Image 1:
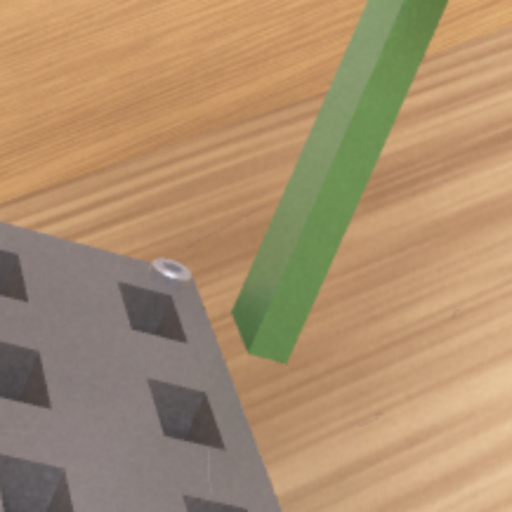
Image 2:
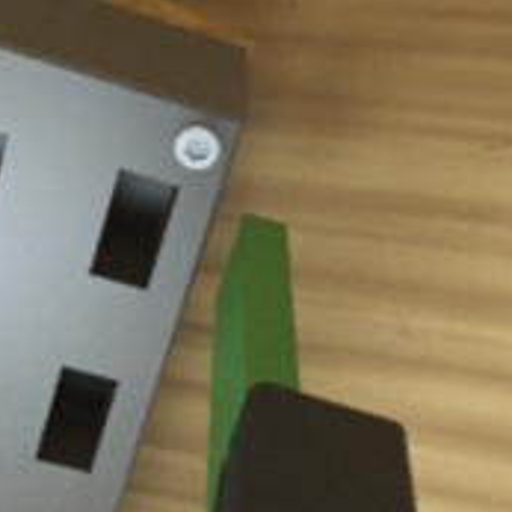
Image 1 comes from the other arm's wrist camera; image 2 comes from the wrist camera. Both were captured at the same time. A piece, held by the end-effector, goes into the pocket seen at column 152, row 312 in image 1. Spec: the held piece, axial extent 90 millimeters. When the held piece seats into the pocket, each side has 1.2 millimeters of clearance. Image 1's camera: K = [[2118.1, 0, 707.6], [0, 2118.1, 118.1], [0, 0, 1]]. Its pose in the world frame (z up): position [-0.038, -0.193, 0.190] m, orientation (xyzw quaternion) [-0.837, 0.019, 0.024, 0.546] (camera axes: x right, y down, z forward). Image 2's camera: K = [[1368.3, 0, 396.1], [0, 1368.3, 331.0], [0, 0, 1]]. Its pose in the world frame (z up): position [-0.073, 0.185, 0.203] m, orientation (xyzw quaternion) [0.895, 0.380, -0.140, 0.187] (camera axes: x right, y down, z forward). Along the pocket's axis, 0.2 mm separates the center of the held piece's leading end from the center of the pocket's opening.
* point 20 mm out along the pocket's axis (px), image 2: (122, 287)
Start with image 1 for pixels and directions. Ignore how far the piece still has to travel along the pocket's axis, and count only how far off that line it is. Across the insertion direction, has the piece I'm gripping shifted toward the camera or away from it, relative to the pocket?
It has shifted away from the camera.
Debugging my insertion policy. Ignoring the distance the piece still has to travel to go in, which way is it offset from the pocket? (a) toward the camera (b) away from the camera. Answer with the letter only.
b
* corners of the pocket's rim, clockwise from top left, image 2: (119, 168), (180, 186), (147, 291), (88, 274)
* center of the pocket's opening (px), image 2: (133, 230)
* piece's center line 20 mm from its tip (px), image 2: (251, 320)
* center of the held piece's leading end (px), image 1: (258, 338)
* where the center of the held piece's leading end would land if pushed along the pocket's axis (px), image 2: (250, 262)
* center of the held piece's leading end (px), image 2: (250, 262)
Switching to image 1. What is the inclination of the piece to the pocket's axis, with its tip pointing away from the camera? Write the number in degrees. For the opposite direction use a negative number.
0
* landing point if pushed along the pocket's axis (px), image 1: (258, 339)
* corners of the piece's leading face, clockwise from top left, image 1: (230, 312), (268, 322), (286, 364), (247, 354)
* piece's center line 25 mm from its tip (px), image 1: (321, 194)
